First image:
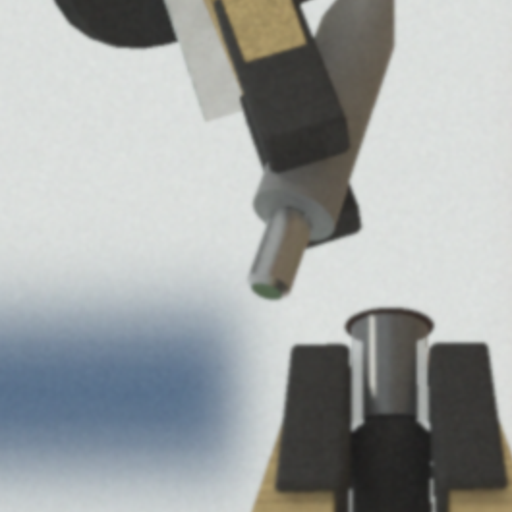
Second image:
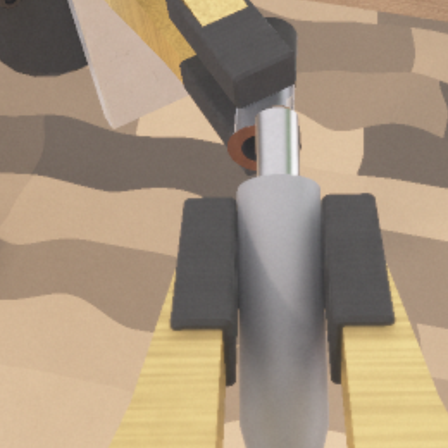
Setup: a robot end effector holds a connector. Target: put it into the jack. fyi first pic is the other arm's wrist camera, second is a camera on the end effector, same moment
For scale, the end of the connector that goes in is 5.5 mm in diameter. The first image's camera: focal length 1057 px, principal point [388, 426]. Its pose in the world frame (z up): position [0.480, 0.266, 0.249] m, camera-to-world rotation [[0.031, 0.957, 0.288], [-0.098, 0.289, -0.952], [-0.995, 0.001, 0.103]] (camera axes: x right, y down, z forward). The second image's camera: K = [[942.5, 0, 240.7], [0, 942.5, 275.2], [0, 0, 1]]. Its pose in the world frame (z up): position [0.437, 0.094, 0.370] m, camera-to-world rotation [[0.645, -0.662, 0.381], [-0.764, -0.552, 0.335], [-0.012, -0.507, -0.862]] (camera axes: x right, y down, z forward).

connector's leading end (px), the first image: [266, 291]
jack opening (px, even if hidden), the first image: [389, 327]
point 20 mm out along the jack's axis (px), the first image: [387, 175]
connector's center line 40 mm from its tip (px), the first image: [356, 36]
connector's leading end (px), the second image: [276, 112]
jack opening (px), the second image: [262, 148]
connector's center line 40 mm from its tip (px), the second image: [284, 422]
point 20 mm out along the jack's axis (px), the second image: [253, 262]
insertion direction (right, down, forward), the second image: [0.07, -0.84, 0.54]
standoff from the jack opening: 6.4 mm
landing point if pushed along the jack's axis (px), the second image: [279, 76]
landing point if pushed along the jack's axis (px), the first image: [264, 341]
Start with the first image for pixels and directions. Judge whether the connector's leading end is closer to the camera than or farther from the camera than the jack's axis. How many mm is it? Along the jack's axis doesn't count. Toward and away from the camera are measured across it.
farther, 4.4 mm
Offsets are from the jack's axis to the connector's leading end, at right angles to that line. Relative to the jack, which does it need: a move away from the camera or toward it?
toward
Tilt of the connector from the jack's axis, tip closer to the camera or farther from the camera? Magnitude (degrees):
closer, 1.9 deg
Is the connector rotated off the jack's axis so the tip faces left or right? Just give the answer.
left
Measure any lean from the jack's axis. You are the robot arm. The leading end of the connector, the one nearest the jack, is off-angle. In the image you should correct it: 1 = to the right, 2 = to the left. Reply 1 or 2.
1
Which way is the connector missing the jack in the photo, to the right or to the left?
It's missing it to the left.
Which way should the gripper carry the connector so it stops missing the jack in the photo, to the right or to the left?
It should carry it to the right.
